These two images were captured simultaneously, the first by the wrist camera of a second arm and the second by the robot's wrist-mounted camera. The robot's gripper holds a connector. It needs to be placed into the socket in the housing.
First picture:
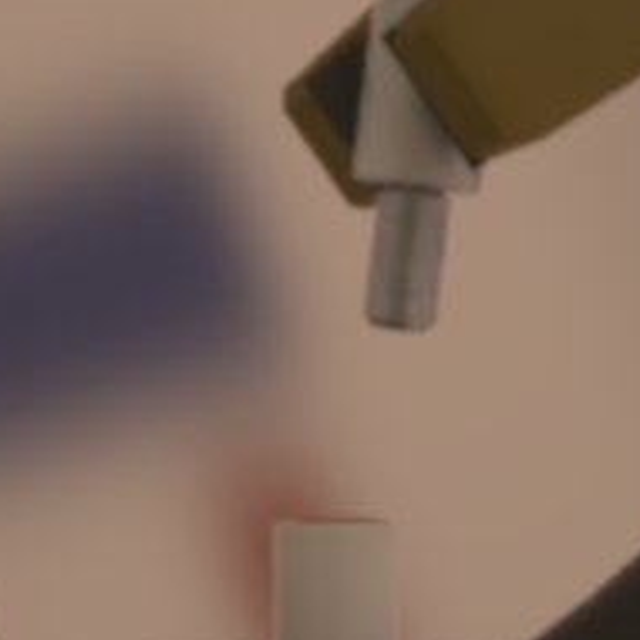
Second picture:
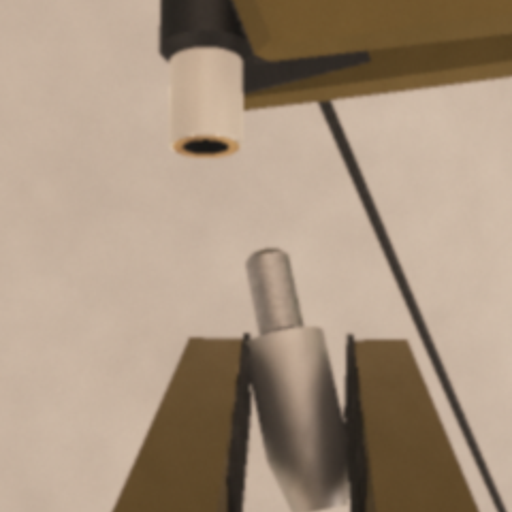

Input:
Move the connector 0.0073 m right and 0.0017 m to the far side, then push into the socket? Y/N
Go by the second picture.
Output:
No. That move goes the wrong way. Swing the connector's back end 9° left and 4° to the far side, pivoting on its tip. Move the connector 0.0073 m left and 0.0017 m to the far side. Then guide it straight in.
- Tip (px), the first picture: (397, 330)
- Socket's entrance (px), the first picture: (337, 521)
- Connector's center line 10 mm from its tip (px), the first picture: (414, 198)
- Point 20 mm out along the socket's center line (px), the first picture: (337, 270)
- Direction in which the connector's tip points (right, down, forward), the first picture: [-0.13, 0.99, -0.05]
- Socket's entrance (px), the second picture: (205, 146)
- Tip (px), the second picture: (265, 253)
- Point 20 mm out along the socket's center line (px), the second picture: (206, 298)
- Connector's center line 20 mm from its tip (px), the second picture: (298, 410)
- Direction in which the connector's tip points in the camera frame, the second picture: [-0.20, -0.84, 0.50]
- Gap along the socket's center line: 0.0147 m
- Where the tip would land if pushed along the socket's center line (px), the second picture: (262, 141)
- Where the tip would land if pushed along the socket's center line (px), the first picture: (398, 524)
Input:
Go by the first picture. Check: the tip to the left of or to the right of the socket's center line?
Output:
Right
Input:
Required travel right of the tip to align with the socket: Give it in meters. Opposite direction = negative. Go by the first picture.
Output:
-0.0047
